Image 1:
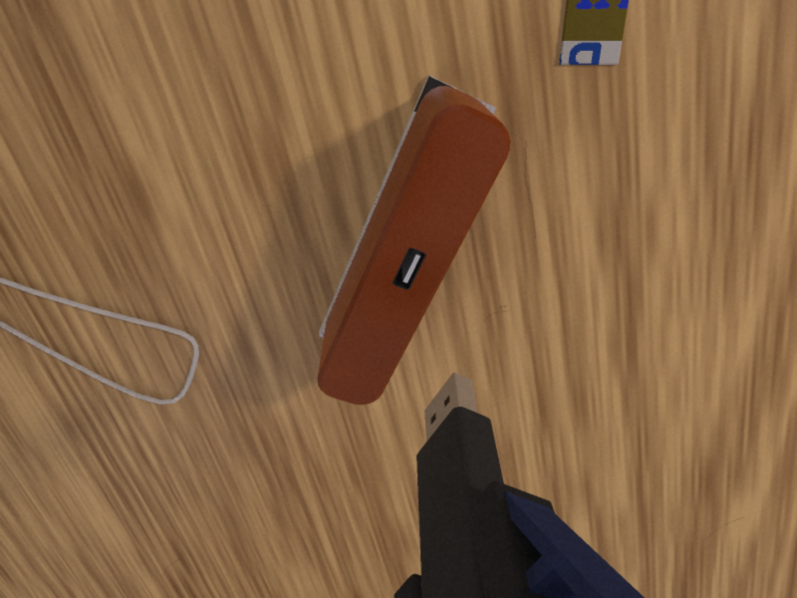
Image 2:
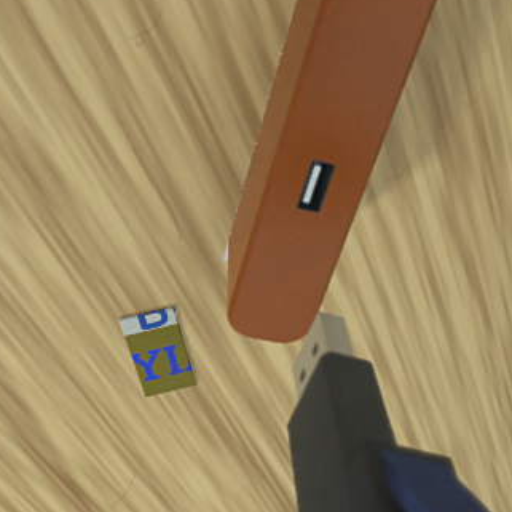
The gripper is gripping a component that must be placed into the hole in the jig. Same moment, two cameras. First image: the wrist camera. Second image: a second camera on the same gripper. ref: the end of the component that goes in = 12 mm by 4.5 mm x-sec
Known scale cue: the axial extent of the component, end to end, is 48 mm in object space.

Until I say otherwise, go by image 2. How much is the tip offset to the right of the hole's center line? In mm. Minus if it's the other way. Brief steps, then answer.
Tip at (317,342), hole at (315,186)
Gap along the axis ≈ 55.6 mm
Pushed straight in, it lands at (292,181)
Its miss has a component of 21.8 px to the left
Scale that way ≈ 4.36 px/mm
Offset = 21.8 / 4.36 = 5.0 mm
Final answer: -5.0
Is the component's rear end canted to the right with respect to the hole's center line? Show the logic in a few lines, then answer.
Tip at (317,342)
20 mm back along its center line: (337,435)
If it were straight, that would be at (332,440)
The difference has a component of 5.3 px to the right
At about 7.37 px/mm, that's 5.3 / 7.37 = 0.7 mm
Its rear end leans asin(0.7 / 20) = 2° that way, so its tip points to the left
Final answer: Yes
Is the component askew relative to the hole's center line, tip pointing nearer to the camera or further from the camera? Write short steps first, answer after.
If it were straight, the component would be seen about 41° from end-on
It's seen about 39° from end-on
Its rear end leans 41 - 39 = 2° nearer to the camera, so its tip points further from the camera
Final answer: Further
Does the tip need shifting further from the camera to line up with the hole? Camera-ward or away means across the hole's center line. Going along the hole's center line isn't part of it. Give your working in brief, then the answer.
Image 2: tip at (317,342), hole at (315,186)
Image 1: tip at (447,395), hole at (409,269)
Let g be the gap along the axis, d the offset away from image 2's camera, and s the offset to the right in image 2
s ≈ -5.0 mm
In image 2 it looks 24.5 mm out along the axis: 0.48 g + 0.88 d + 0.03 s = 24.5
In image 1 it looks 27.0 mm out along the axis: 0.44 g - 0.9 d - 0.07 s = 27.0
Solving: g = 55.7 mm, d = -2.4 mm
Final answer: Yes
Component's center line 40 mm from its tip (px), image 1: (469,579)
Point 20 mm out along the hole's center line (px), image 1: (413,302)
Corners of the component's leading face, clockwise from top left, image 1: (453,371), (472,379), (442,417), (423,410)
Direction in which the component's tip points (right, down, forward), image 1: [0.00, -0.53, 0.85]
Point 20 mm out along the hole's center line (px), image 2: (325,232)
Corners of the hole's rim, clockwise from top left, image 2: (313,160), (334,165), (318,212), (297,207)
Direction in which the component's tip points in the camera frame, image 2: [-0.06, -0.46, 0.89]
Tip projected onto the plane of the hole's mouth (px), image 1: (426,275)
